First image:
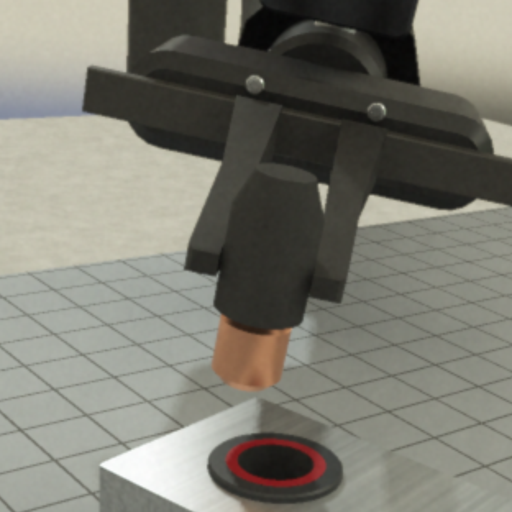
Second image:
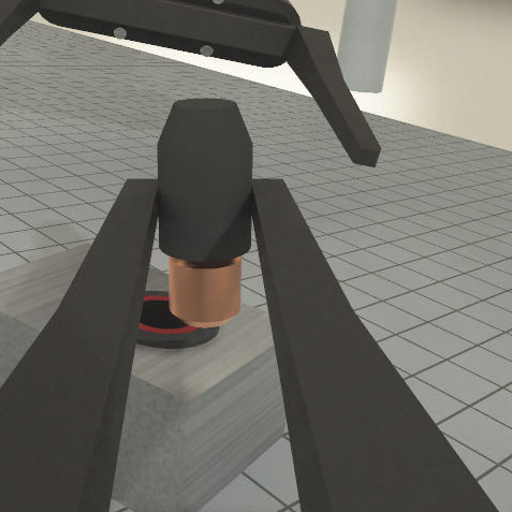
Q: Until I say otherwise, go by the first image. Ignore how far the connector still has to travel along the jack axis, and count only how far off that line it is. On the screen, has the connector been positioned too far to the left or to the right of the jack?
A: It has been positioned too far to the left.
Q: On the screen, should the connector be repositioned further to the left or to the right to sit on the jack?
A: It should be repositioned further to the right.
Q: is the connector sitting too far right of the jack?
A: no
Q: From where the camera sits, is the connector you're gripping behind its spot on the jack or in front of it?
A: Behind
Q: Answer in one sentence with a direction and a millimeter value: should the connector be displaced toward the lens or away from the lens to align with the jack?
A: It should be displaced 16 mm toward the lens.
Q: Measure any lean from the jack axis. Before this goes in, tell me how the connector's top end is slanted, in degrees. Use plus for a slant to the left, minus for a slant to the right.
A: -7°
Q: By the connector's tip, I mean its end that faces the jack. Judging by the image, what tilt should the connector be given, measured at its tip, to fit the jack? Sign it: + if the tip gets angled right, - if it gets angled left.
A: 7°
